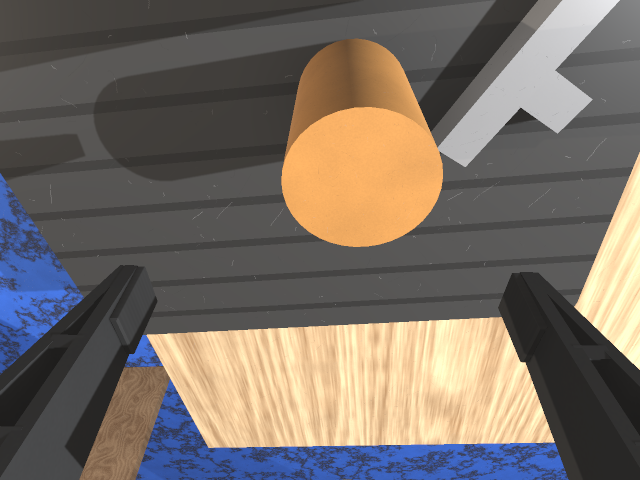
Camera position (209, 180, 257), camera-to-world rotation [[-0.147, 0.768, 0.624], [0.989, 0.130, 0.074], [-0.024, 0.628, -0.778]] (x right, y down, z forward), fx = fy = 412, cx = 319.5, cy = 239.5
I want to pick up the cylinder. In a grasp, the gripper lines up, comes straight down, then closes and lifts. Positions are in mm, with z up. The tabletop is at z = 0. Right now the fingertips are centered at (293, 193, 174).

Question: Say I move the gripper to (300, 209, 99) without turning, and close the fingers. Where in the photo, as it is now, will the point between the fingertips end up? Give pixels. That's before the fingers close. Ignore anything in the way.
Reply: (361, 181)

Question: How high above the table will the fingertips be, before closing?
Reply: 99 mm

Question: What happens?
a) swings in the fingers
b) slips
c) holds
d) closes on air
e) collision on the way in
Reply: c
